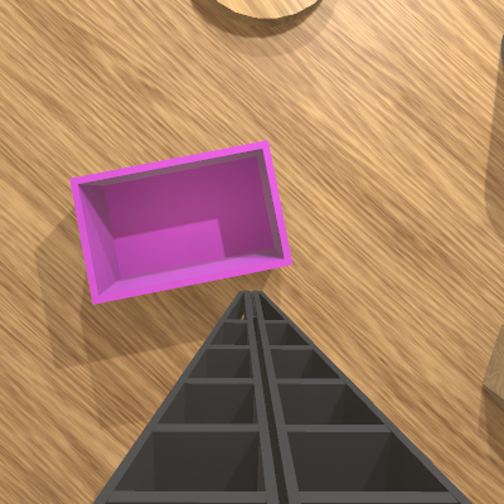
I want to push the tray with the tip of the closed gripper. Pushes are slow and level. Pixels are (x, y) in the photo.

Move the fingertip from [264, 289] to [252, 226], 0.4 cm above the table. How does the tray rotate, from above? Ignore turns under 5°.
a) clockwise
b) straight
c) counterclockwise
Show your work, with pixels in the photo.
In the photo, it goes mostly up.
The center of mass is at [186, 218].
The push's line passes right of the center of mass.
Pushing up, right of the center of mass, turns it counterclockwise.
Answer: c
